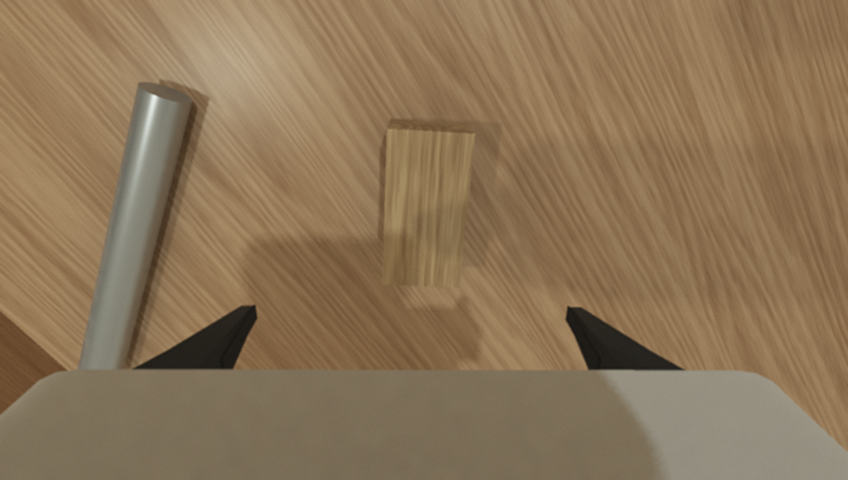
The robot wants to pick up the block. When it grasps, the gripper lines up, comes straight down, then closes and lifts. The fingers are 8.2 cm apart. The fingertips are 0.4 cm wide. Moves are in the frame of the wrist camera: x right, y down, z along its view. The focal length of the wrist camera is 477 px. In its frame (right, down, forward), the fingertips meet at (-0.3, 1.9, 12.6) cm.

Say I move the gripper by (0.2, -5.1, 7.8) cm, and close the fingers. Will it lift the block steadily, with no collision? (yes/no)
yes

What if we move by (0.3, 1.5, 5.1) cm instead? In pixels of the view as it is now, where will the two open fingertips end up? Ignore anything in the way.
(313, 329) and (533, 330)

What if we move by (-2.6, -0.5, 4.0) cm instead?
(221, 280) and (457, 281)

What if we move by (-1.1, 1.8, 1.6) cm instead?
(239, 363) and (513, 363)

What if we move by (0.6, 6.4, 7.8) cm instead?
(333, 433) and (525, 433)

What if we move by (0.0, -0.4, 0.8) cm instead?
(266, 291) and (557, 293)

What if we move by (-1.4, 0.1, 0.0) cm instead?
(202, 314) and (513, 315)

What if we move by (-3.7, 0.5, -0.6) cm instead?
(101, 333) and (427, 334)
